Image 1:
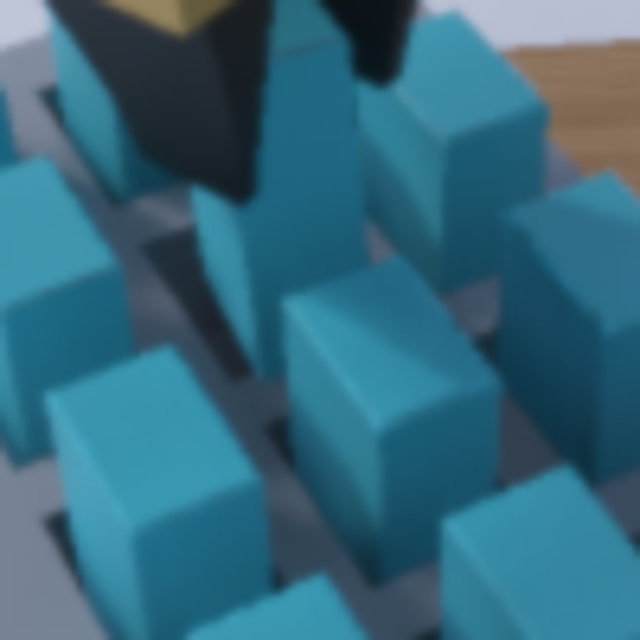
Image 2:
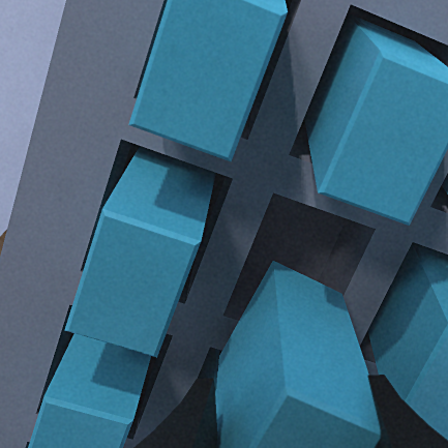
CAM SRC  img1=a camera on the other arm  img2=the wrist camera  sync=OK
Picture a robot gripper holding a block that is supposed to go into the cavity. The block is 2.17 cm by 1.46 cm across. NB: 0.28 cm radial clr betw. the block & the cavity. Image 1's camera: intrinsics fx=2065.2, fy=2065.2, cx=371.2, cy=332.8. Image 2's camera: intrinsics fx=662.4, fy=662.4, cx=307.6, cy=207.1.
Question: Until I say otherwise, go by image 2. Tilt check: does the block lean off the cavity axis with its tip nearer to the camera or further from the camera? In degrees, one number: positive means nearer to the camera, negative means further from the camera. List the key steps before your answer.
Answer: Tip at (280, 323)
30 mm back along its center line: (289, 415)
If it were straight, that would be at (283, 435)
The difference has a component of 18.0 px nearer to the camera
At about 5.41 px/mm, that's 18.0 / 5.41 = 3.3 mm
Its tail end leans asin(3.3 / 30) = 6° that way, so its tip points further from the camera
Answer: -6

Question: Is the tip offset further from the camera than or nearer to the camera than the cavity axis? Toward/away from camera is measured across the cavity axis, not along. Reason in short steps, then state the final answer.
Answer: Image 2: tip at (280, 323), cavity at (297, 273)
Image 1: tip at (292, 314), cavity at (256, 283)
Let g be the gap along the axis, d the offset away from image 2's camera, and s the offset to the right in image 2
s ≈ -3.7 mm
In image 2 it looks 9.1 mm out along the axis: 0.48 g + 0.88 d + 0.03 s = 9.1
In image 1 it looks -4.1 mm out along the axis: 0.71 g - 0.48 d + 0.52 s = -4.1
Solving: g = 2.9 mm, d = 8.9 mm
Answer: Further

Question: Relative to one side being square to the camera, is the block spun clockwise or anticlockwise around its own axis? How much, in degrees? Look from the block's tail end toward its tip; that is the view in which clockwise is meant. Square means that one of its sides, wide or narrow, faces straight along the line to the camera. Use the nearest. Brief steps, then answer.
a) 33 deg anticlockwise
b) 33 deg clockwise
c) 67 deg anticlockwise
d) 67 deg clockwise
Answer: Across its tip, its midline runs from (248, 309) to (310, 337)
Square to the camera, that would run from (245, 327) to (315, 319)
So it's rolled about 33° clockwise
Answer: b

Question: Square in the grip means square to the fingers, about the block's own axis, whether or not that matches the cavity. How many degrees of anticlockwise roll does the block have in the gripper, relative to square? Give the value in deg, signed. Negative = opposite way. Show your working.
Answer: Across its tip, its midline runs from (248, 309) to (310, 337)
Square in the fingers, that would run from (244, 324) to (315, 321)
So it's rolled about 29° clockwise
Answer: -29

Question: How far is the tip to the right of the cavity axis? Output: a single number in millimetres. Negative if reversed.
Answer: -3.7

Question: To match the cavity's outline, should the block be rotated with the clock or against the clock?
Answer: against

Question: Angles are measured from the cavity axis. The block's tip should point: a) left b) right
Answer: b

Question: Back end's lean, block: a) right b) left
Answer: a

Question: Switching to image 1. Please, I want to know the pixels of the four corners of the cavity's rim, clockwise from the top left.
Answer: (137, 244), (279, 191), (379, 323), (231, 383)

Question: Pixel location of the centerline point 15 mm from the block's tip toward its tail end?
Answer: (278, 216)

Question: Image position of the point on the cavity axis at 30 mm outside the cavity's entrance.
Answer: (241, 97)

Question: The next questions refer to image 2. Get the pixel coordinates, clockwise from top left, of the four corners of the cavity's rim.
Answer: (273, 192), (375, 229), (319, 345), (222, 315)

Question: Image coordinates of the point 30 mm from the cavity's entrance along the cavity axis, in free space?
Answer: (305, 371)

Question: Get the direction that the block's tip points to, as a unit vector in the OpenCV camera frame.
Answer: [-0.09, -0.28, 0.96]

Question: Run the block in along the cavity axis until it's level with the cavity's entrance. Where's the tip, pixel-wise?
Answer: (280, 314)

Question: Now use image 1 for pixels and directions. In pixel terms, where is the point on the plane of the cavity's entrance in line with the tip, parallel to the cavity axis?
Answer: (293, 331)

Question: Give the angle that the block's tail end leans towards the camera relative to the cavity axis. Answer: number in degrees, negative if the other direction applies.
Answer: -6
